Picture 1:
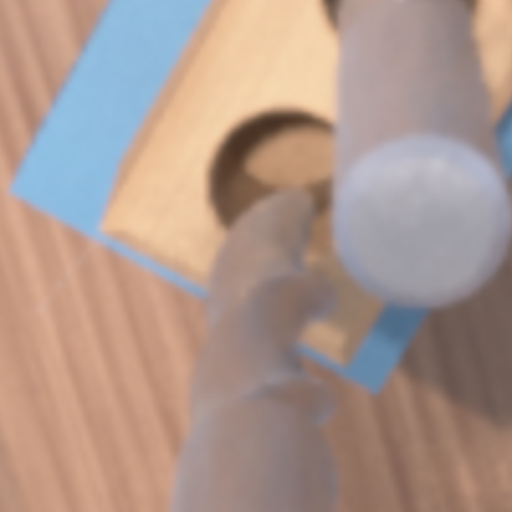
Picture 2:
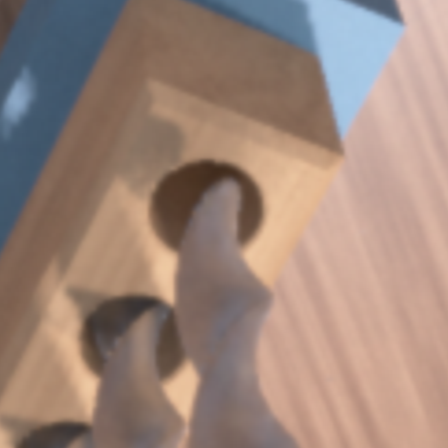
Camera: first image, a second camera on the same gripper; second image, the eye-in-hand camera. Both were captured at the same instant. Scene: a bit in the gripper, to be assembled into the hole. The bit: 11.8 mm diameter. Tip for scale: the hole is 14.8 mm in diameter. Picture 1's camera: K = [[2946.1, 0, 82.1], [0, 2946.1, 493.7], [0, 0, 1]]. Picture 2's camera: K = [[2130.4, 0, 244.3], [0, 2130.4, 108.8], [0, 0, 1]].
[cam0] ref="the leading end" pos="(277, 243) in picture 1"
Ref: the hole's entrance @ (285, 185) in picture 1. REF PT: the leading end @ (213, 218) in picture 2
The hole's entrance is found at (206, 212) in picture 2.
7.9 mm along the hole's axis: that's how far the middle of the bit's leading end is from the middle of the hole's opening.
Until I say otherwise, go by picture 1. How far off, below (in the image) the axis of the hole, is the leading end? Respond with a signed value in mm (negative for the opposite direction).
3.6
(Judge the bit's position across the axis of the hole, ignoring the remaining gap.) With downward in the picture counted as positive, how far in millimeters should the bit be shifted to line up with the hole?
-3.6 mm
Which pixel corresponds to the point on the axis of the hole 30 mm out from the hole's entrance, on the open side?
(278, 269)
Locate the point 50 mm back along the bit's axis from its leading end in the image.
(262, 408)
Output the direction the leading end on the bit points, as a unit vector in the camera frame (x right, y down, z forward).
[0.09, -0.34, 0.94]
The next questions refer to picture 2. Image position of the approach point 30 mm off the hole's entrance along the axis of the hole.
(223, 342)
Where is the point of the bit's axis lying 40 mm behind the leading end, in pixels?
(238, 407)
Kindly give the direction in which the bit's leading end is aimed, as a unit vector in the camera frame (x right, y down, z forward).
[-0.08, -0.46, 0.88]
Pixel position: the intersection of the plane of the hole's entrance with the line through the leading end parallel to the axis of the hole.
(209, 187)
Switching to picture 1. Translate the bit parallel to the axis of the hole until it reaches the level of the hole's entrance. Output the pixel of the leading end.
(279, 222)
